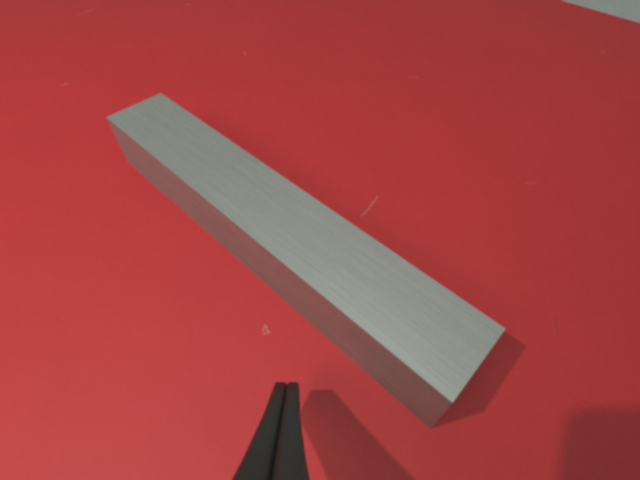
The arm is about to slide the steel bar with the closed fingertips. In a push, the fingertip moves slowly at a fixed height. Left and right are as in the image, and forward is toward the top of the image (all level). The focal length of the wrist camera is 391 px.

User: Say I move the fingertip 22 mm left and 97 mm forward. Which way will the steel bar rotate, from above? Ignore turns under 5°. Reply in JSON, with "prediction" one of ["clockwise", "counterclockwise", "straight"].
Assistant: {"prediction": "straight"}
